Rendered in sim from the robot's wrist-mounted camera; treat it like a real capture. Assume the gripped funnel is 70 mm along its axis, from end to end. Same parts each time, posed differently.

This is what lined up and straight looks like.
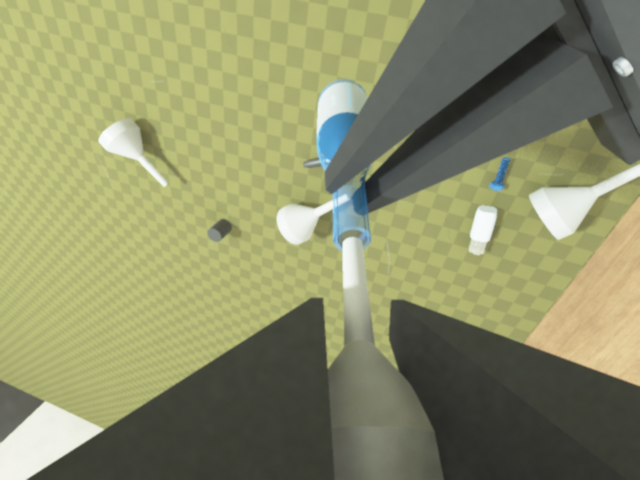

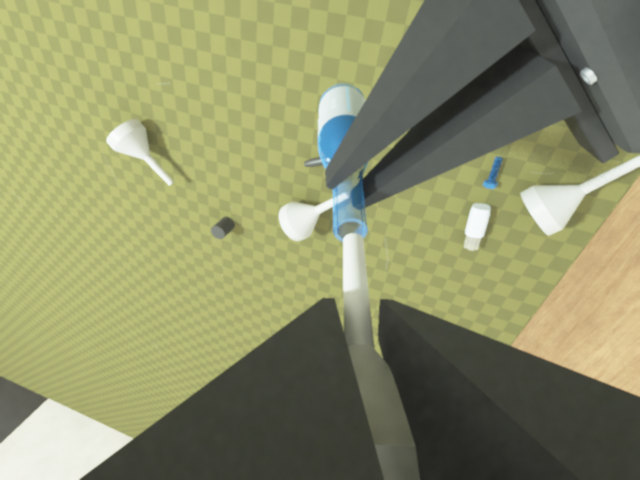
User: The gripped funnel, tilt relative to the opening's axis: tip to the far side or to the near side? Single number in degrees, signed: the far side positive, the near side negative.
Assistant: -5

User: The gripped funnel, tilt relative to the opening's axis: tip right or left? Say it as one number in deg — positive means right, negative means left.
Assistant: 1

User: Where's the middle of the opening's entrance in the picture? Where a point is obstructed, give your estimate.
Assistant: [350, 231]

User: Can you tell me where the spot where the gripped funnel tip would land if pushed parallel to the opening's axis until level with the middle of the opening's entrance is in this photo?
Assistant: [351, 213]

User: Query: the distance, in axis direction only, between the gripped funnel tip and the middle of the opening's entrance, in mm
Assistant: 12.7

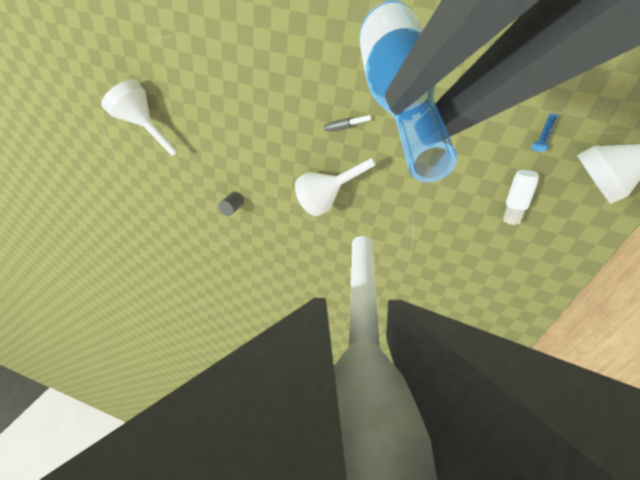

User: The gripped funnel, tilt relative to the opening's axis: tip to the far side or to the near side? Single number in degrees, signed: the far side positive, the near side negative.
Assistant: 1

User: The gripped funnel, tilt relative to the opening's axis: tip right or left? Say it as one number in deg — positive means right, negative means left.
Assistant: 3

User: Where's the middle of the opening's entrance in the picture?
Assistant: [432, 163]

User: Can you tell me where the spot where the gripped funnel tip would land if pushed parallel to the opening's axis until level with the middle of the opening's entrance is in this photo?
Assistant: [361, 237]

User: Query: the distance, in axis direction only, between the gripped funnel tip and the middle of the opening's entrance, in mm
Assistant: 2.3
